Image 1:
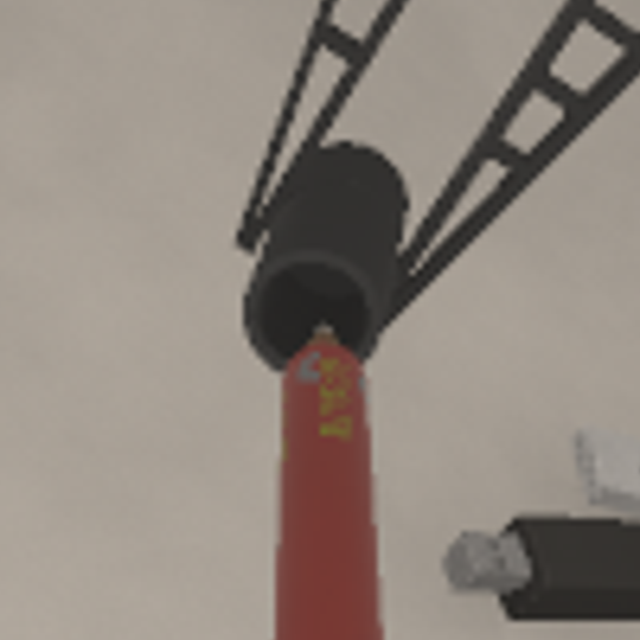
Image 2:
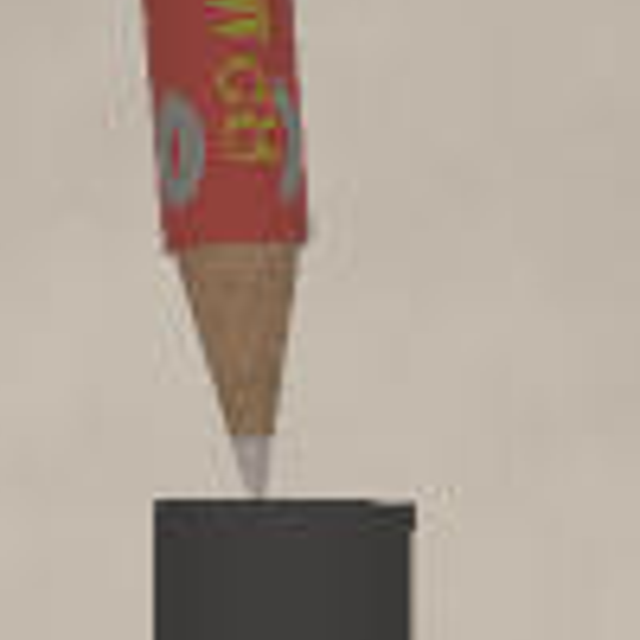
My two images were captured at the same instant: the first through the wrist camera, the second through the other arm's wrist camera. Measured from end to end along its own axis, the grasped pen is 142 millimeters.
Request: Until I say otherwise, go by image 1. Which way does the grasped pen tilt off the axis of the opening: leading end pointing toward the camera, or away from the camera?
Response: Away
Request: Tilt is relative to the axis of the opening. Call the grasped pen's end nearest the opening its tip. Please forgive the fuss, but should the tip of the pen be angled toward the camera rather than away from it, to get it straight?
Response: Yes
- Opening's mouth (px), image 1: (312, 318)
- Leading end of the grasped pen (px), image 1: (323, 328)
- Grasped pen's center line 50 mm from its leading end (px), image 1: (326, 512)
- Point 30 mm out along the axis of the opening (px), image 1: (280, 426)
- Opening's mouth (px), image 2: (283, 502)
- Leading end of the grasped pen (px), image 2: (257, 499)
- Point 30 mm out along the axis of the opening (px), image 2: (287, 65)
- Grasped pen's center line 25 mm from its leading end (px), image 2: (227, 131)
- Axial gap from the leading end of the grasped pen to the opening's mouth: 0.2 mm
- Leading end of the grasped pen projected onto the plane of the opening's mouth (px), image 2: (257, 502)
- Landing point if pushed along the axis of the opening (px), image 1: (324, 327)
